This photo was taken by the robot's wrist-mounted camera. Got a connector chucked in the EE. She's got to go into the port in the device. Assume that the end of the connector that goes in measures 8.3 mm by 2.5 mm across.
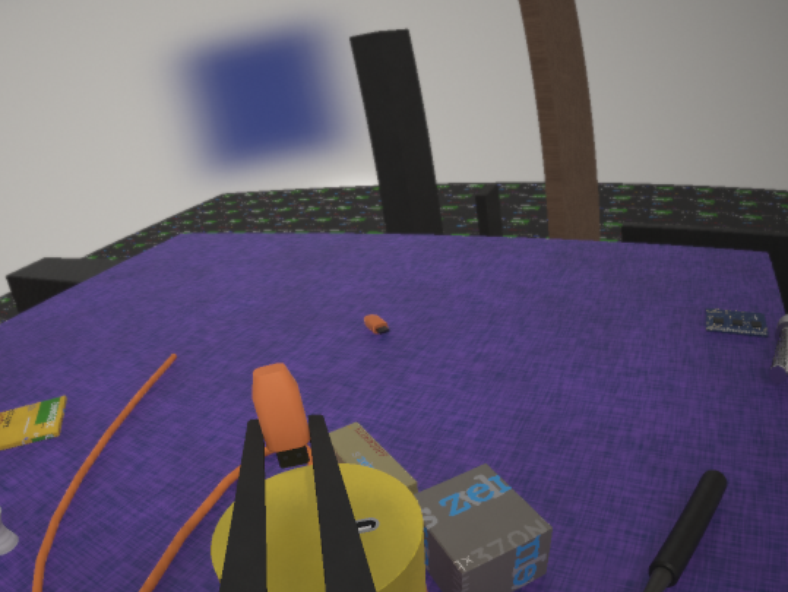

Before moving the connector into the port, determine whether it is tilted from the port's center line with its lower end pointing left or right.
Right
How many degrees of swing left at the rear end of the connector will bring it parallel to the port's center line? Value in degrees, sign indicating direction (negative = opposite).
-2
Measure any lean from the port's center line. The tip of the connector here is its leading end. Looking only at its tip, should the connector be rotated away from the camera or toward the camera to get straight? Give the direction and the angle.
Away from the camera, 4°
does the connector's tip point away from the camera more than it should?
no
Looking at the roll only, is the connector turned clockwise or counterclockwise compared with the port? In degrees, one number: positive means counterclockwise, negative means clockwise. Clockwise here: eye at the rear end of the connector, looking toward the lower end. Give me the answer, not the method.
-1
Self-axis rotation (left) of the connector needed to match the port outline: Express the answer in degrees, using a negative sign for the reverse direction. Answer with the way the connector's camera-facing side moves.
-1
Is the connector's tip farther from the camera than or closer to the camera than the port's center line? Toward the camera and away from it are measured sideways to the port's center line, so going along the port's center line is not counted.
Farther
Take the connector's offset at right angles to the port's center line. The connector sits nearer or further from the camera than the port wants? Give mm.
Further, 19.0 mm.
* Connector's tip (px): (294, 464)
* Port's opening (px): (358, 526)
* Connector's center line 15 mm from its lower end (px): (281, 416)
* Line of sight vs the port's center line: 46°
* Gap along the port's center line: 9.4 mm
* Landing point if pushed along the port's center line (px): (300, 490)
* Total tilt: 5°
